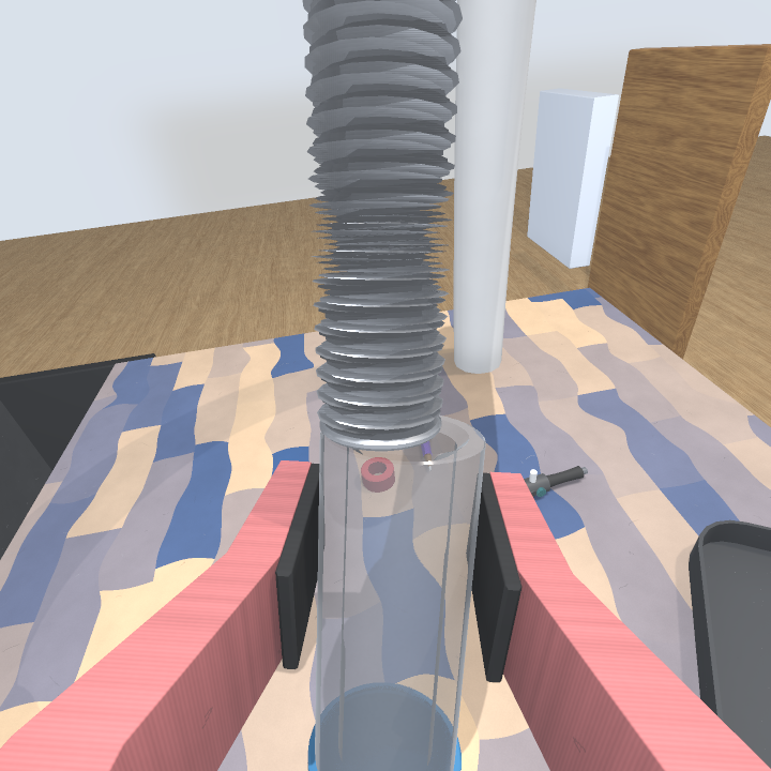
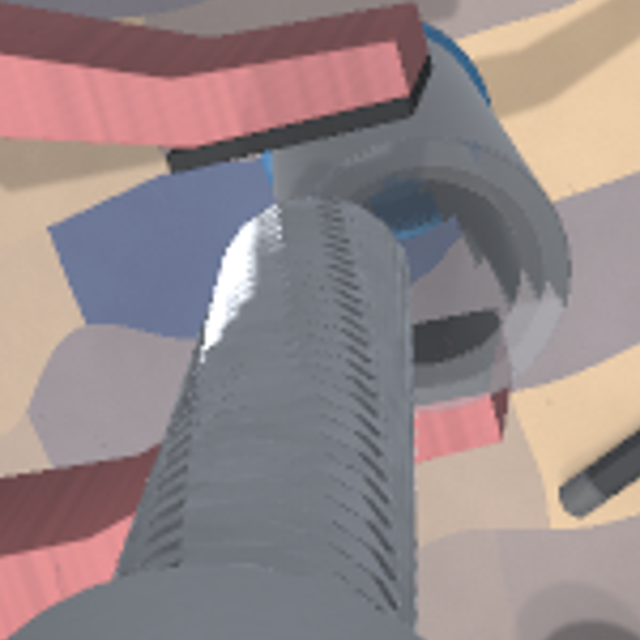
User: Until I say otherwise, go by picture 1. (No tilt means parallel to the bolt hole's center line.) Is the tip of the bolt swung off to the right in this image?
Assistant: Yes.
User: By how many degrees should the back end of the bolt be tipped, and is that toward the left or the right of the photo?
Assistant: 2°, toward the right.
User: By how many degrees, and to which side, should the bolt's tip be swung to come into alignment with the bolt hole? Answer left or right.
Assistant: 2 degrees, left
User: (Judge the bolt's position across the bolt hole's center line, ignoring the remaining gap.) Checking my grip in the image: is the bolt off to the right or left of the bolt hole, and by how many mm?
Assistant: Left, 4 mm
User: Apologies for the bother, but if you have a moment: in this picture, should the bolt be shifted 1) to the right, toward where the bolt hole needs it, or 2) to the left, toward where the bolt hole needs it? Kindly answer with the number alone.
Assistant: 1
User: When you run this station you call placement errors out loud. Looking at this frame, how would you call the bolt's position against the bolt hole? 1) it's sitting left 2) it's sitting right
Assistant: 1
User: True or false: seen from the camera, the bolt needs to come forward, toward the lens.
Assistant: False
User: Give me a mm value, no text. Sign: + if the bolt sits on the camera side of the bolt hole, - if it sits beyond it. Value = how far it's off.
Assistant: 11
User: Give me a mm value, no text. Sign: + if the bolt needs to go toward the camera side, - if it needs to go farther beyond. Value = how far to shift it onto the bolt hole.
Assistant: -11
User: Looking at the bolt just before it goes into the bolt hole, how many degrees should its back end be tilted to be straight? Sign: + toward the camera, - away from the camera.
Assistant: -5°
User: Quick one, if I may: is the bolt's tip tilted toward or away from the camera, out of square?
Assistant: Away
